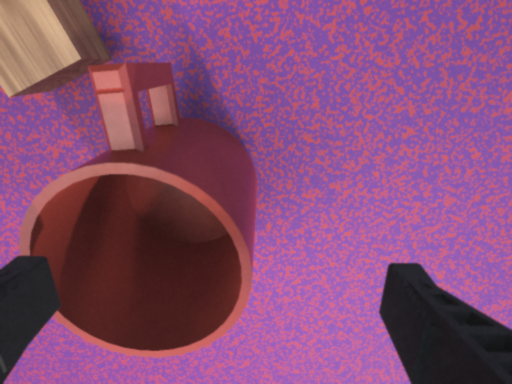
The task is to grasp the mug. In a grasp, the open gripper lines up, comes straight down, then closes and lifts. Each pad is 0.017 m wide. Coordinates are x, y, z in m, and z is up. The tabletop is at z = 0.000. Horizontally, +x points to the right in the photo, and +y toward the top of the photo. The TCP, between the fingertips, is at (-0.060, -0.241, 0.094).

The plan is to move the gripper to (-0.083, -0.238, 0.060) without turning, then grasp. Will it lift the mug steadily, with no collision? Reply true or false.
true
